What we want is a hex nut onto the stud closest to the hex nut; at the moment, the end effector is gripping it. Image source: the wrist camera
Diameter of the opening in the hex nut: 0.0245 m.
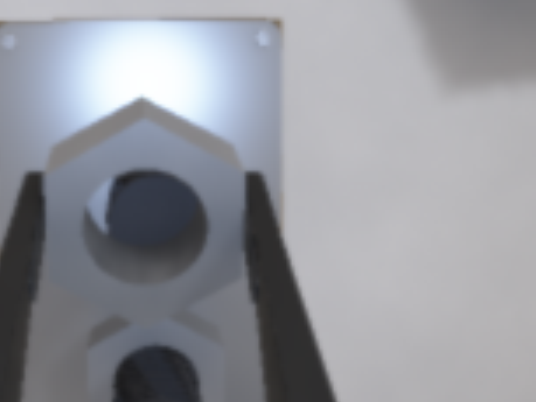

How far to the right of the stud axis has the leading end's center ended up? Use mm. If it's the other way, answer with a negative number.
-3.3
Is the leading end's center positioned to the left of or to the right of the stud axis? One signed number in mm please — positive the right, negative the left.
-3.3
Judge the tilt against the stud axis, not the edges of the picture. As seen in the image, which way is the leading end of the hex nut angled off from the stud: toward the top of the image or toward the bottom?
top
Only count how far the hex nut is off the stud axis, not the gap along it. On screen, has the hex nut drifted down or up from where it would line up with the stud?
Up
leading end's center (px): (142, 193)
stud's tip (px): (157, 223)
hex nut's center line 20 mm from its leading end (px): (145, 228)
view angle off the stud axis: 10 degrees
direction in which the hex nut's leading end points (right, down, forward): [-0.04, -0.32, 0.95]
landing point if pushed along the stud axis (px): (142, 190)
